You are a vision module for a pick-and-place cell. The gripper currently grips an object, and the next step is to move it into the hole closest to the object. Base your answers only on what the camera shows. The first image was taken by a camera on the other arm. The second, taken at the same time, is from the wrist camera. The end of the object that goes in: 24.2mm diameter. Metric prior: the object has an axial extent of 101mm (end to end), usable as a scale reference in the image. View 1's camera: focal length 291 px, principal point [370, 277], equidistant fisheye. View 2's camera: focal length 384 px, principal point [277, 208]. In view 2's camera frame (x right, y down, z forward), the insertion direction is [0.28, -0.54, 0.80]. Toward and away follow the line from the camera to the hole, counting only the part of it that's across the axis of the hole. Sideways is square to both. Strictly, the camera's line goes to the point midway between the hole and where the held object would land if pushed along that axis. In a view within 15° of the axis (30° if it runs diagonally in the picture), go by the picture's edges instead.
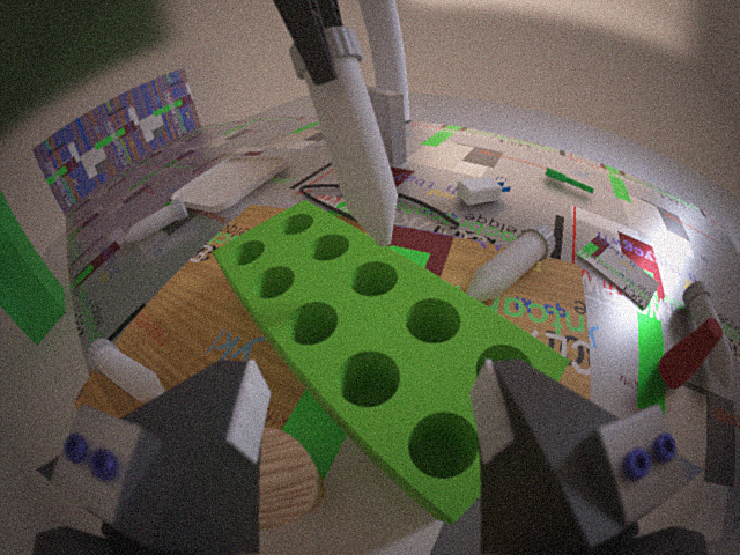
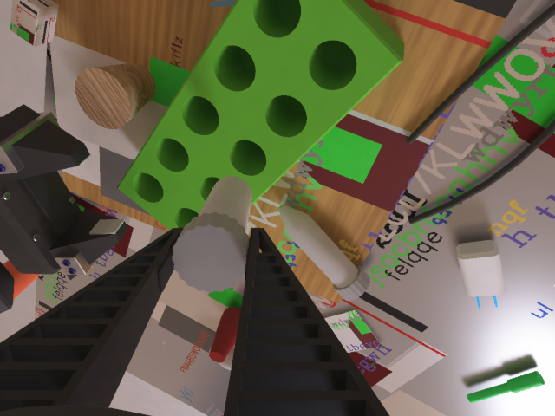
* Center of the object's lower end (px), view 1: [384, 244]
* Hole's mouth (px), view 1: [373, 277]
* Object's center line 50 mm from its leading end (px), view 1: [354, 143]
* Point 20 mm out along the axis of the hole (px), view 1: [369, 249]
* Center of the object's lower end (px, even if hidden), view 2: [235, 184]
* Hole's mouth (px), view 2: [247, 158]
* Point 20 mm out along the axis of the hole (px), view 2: [237, 171]
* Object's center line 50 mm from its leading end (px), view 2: [226, 213]
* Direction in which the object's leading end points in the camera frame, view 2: [0.00, -0.35, 0.94]
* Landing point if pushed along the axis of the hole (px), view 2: [248, 168]
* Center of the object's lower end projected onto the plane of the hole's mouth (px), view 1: [387, 278]
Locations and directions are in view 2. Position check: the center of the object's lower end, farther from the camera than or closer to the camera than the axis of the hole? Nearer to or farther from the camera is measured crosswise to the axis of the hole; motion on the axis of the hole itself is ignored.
Farther
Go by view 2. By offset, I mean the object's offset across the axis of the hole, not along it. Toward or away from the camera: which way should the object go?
Toward the camera
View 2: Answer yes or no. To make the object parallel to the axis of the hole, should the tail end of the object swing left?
Yes
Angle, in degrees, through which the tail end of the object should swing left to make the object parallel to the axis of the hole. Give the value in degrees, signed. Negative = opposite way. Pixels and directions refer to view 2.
+5
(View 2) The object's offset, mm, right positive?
4 mm
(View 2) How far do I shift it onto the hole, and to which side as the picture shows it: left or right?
4 mm to the left
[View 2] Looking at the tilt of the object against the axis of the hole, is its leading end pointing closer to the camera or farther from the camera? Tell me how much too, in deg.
Farther, 20°
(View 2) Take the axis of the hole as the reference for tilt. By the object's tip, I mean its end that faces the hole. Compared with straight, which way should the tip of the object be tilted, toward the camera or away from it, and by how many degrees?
Toward the camera, 20°
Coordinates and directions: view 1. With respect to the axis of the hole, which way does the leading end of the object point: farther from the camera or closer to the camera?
Closer
